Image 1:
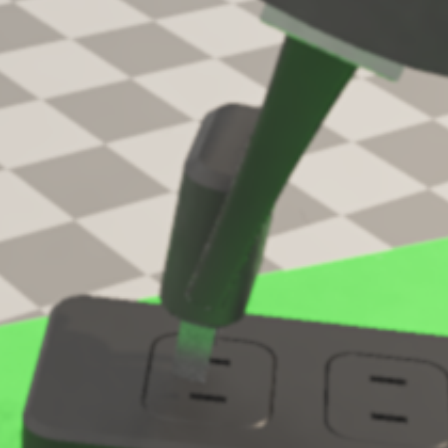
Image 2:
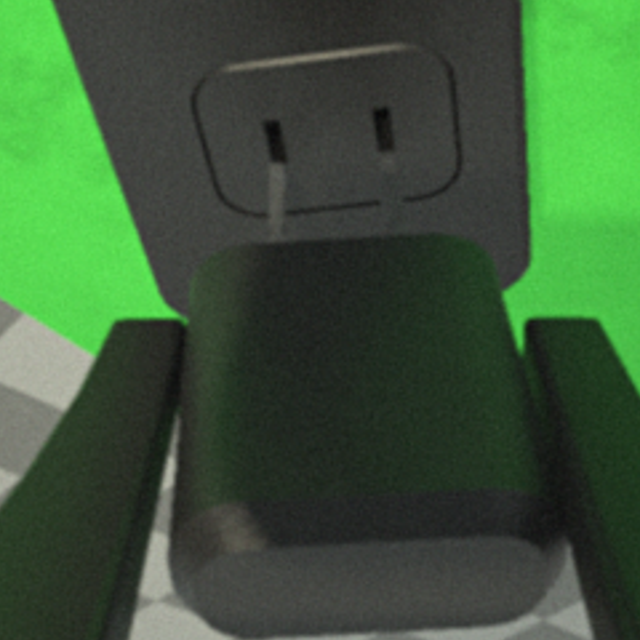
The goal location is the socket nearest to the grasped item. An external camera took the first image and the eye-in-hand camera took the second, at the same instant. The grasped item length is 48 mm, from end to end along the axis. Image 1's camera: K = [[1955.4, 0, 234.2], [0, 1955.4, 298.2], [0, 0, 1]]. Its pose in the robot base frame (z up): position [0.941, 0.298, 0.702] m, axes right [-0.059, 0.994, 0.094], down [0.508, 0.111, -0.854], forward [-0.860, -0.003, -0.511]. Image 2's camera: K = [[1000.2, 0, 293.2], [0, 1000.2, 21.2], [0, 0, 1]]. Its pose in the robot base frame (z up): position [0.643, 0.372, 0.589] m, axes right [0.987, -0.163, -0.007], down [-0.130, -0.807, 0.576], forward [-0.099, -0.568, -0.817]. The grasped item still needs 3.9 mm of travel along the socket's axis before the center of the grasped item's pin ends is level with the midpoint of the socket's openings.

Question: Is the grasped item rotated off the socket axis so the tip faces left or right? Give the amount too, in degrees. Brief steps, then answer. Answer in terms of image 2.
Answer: Tip at (332, 180)
30 mm back along its center line: (352, 393)
If it were straight, that would be at (340, 413)
The difference has a component of 12.3 px right
At about 11.1 px/mm, that's 12.3 / 11.1 = 1.1 mm
Its tail end leans asin(1.1 / 30) = 2° that way, so its tip points left
So: left, 2°

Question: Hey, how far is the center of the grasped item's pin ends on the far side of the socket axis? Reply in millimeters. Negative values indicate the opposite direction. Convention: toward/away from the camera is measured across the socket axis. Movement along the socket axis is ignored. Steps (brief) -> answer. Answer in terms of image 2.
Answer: Image 2: tip at (332, 180), socket at (329, 136)
Image 1: tip at (194, 359), socket at (210, 379)
Let g be the gap along the axis, d the offset away from image 2's camera, and s the offset to the right in image 2
s ≈ 0.2 mm
In image 2 it looks 5.1 mm out along the axis: 0.67 g + 0.75 d = 5.1
In image 1 it looks -3.3 mm across the axis (right is positive): -0.99 d - 0.13 s = -3.3
Solving: g = 3.9 mm, d = 3.3 mm
So: 3.3

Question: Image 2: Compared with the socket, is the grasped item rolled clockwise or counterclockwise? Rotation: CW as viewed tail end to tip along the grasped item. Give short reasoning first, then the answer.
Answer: Across its tip, its midline runs from (271, 183) to (394, 177)
Matched to the socket, that would run from (271, 189) to (393, 171)
So it's rolled about 7° clockwise
So: clockwise

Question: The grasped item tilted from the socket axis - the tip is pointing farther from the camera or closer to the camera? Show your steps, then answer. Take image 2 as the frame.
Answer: Tip at (332, 180)
30 mm back along its center line: (352, 393)
If it were straight, that would be at (340, 413)
The difference has a component of 18.4 px closer to the camera
At about 6.62 px/mm, that's 18.4 / 6.62 = 2.8 mm
Its tail end leans asin(2.8 / 30) = 5° that way, so its tip points farther from the camera
So: farther

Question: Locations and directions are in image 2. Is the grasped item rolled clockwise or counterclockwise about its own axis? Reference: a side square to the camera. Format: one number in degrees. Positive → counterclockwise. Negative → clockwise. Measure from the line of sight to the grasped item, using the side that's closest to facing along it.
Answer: -3
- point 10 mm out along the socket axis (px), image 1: (215, 334)
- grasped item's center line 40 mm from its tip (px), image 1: (232, 176)
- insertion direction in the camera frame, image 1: [-0.09, 0.85, 0.51]
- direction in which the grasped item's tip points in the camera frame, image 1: [-0.18, 0.82, 0.55]
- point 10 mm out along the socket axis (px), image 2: (331, 197)
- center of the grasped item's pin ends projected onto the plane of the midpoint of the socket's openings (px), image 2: (331, 157)
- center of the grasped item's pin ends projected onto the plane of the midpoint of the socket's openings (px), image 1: (192, 376)

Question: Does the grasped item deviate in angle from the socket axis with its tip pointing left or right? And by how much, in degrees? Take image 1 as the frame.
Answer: left, 5°

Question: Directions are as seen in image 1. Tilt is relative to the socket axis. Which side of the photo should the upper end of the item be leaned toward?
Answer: The left.
